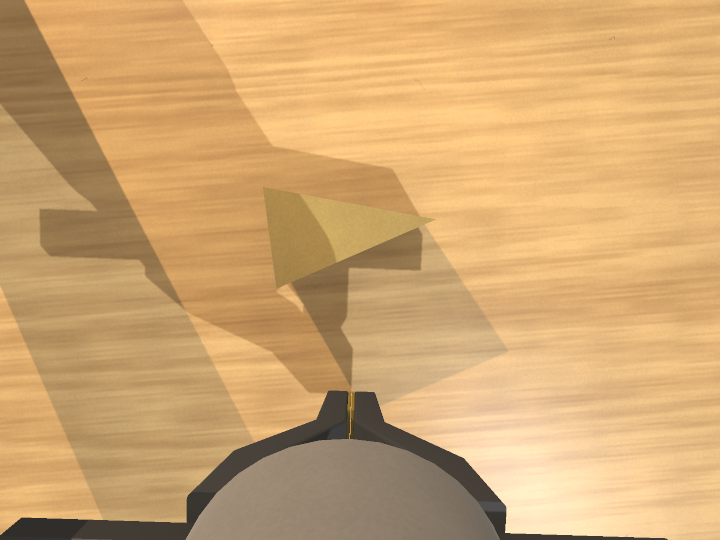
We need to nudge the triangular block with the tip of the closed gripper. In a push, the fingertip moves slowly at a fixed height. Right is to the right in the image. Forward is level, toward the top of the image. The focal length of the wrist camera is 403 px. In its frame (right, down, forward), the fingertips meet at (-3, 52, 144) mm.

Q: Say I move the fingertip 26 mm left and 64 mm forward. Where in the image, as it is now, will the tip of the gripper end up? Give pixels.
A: (275, 235)

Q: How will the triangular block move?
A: It slides, and turns clockwise by about 55° (seen from above).

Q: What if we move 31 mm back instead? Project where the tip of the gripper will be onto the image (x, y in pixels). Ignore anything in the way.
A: (350, 500)
